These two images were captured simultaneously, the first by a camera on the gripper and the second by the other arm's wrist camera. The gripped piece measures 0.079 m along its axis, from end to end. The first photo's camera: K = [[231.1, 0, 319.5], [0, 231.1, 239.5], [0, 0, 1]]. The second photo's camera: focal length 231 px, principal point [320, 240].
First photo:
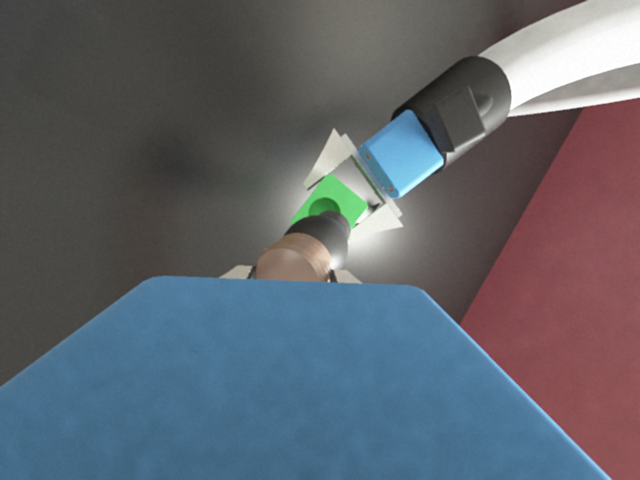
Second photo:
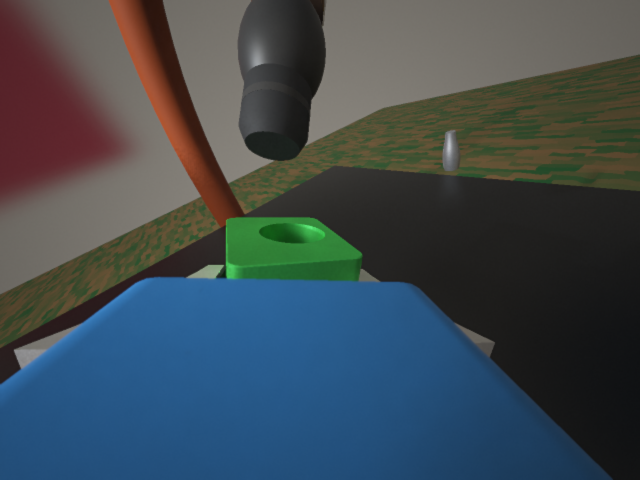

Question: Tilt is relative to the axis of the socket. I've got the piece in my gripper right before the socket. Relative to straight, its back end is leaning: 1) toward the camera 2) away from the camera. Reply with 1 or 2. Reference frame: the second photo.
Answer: 2
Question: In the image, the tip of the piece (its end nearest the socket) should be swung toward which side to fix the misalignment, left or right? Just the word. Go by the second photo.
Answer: right
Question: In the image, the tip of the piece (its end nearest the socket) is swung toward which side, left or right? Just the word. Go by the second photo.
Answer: left
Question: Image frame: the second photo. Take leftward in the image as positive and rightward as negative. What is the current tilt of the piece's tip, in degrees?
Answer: 3°
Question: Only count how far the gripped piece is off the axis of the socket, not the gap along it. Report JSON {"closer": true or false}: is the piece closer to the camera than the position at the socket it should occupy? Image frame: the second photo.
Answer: {"closer": false}
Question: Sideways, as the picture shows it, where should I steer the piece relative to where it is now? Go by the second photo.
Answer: Further right
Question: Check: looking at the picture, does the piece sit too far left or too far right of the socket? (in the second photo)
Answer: Too far left
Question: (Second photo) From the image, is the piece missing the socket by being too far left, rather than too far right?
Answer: Yes
